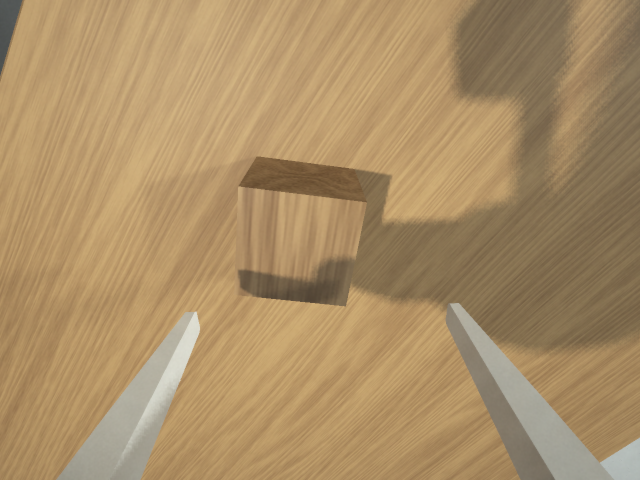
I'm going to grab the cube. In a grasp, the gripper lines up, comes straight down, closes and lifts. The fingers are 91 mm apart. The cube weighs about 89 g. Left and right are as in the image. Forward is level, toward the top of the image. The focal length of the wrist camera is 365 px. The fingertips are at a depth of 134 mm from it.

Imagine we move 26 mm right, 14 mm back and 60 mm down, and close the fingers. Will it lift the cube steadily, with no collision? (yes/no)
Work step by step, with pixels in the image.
Open fingertips: (283, 269) and (454, 264)
Their height above the table: 28 mm
Way in: a finger hits the cube at (274, 298).
Answer: no

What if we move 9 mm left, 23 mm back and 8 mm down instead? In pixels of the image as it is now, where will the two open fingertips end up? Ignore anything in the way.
(189, 352) and (409, 345)

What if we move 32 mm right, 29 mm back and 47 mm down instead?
(295, 307) and (470, 301)

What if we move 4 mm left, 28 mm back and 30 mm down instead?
(216, 328) and (408, 321)

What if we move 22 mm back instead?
(206, 365) and (438, 357)

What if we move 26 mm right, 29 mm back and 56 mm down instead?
(283, 295) and (451, 290)

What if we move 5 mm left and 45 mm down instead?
(214, 260) and (405, 254)
